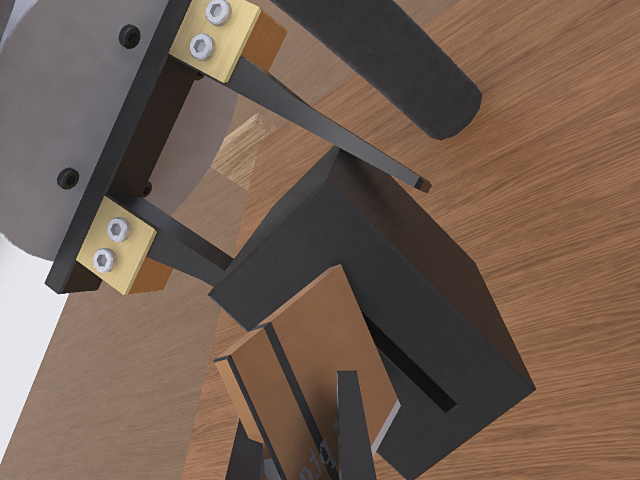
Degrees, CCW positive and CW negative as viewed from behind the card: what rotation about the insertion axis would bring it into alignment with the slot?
20°

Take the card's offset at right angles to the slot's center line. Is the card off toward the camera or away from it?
toward

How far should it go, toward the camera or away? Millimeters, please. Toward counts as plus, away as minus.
-5 mm

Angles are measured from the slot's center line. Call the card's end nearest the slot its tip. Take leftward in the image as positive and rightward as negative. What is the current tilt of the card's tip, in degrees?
-18°

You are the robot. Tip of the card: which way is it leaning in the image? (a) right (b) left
a

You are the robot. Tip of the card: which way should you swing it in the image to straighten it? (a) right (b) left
b

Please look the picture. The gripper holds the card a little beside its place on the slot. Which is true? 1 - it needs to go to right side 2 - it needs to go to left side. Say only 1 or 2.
1

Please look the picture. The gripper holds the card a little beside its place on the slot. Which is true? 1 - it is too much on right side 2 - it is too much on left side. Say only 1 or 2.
2

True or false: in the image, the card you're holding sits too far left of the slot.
True

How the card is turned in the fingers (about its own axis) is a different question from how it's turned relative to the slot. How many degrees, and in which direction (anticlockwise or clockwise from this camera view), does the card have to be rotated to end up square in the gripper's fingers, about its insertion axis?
24°, clockwise
